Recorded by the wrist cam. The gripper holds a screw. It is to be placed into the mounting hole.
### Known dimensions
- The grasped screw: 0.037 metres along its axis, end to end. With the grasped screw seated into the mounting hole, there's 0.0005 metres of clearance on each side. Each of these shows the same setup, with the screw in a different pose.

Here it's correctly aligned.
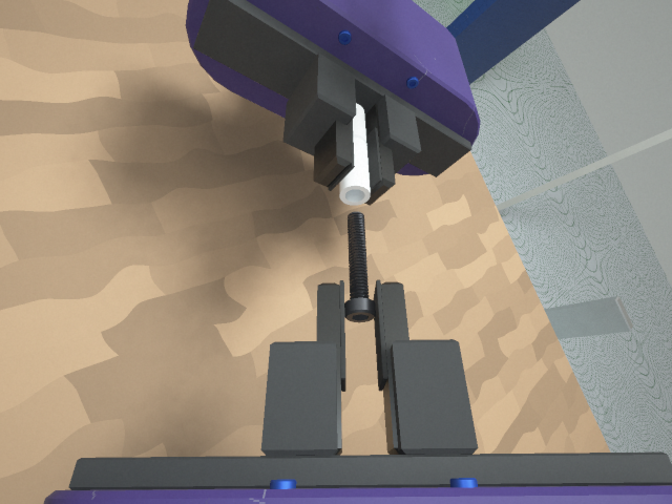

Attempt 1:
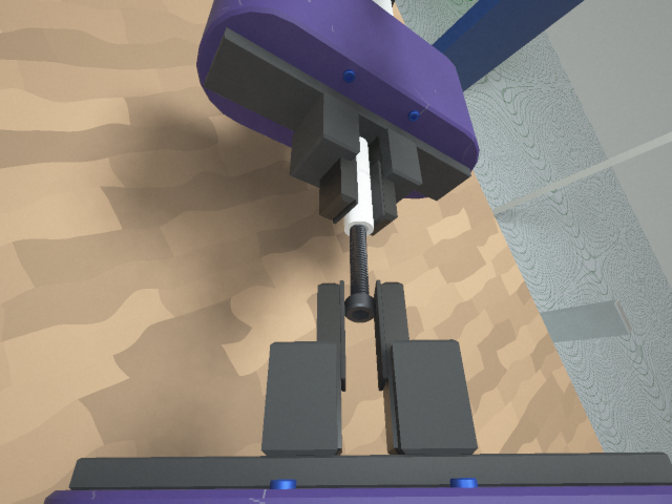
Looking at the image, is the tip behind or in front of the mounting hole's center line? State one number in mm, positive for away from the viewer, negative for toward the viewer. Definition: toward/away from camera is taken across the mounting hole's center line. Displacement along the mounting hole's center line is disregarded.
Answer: -4.4
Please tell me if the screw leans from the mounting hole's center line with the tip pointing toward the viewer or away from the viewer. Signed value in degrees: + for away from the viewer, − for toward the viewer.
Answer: +14
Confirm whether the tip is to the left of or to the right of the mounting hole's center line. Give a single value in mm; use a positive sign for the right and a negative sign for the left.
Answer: -0.4
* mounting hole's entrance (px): (358, 229)
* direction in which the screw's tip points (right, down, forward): [0.02, -0.71, 0.71]

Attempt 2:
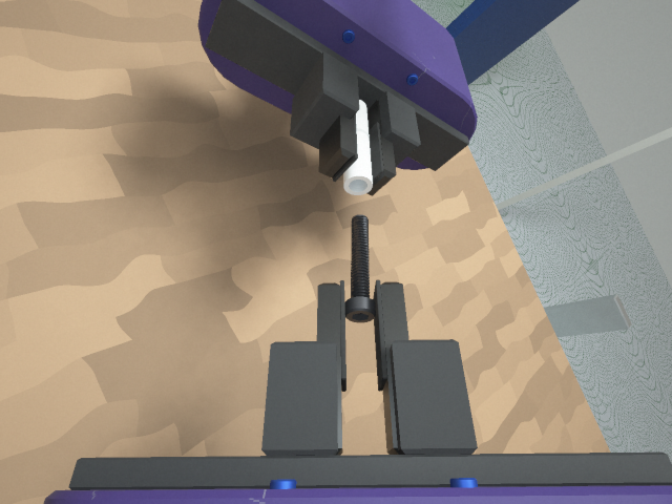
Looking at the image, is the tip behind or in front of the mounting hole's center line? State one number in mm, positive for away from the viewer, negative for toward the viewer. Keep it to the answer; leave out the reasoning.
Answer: -2.5
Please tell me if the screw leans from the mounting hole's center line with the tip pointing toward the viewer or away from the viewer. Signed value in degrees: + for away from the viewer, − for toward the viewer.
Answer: +4
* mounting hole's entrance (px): (358, 185)
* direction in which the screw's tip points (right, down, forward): [0.03, -0.82, 0.57]

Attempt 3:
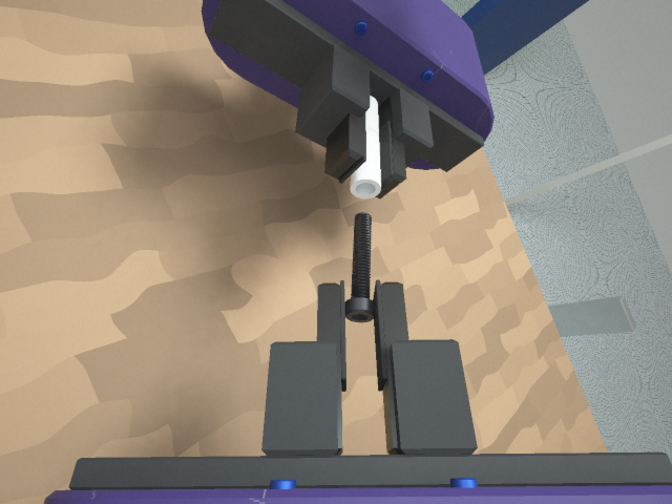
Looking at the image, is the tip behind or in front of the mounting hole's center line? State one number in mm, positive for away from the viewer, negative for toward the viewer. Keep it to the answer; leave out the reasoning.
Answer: +1.1
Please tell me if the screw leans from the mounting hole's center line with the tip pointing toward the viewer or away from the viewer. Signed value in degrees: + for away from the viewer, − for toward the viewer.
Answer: +3
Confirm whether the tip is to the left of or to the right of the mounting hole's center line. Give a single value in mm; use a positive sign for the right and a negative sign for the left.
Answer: -1.0
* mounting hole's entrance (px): (365, 189)
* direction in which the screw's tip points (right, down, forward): [0.06, -0.84, 0.53]

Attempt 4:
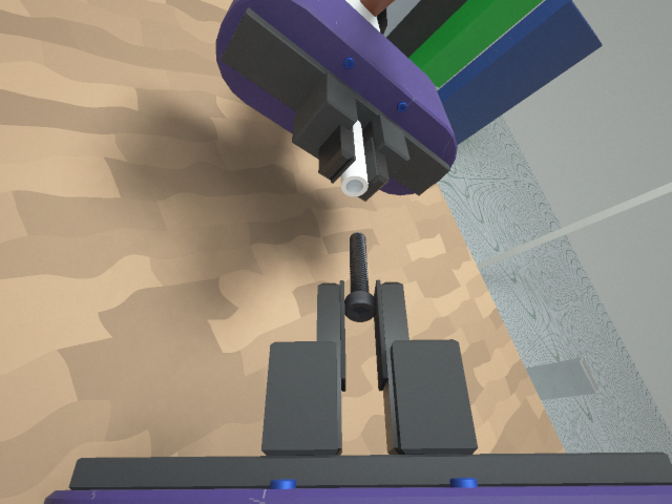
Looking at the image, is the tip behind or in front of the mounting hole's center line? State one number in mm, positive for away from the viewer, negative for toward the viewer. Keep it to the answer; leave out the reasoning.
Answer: +1.8
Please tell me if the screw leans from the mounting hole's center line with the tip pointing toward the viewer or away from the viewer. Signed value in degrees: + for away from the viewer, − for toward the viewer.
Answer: +12
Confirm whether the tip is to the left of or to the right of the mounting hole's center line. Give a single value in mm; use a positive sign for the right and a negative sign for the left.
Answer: -0.4
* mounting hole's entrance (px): (354, 186)
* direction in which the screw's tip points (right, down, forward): [0.02, -0.60, 0.80]
